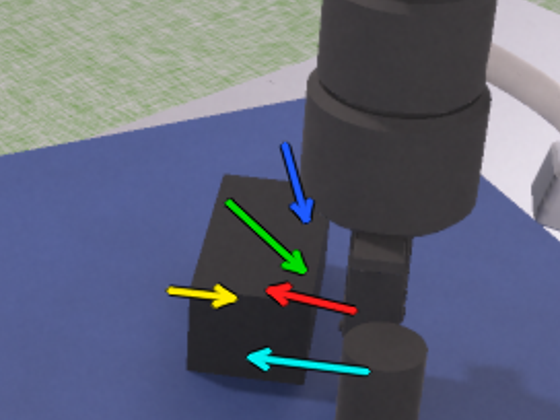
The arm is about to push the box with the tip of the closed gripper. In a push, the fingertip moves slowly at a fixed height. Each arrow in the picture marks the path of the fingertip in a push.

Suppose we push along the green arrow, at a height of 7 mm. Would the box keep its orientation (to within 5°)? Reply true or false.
false
